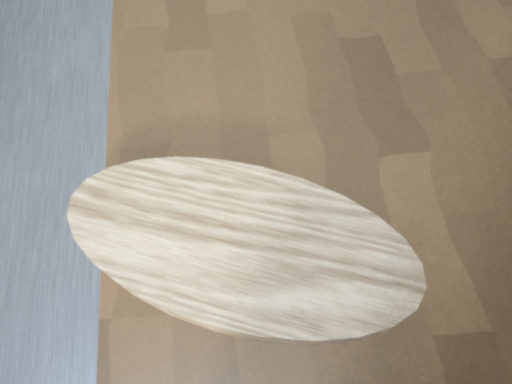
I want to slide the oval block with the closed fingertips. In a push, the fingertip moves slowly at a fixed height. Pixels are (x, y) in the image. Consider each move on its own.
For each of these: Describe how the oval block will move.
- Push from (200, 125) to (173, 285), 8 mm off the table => It slides, and turns counterclockwise by about 40° (seen from above).
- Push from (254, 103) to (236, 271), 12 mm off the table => It slides along with almost no turn.
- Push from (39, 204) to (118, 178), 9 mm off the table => It slides, and turns clockwise by about 10° (seen from above).
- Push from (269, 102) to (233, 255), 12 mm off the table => It slides along with almost no turn.
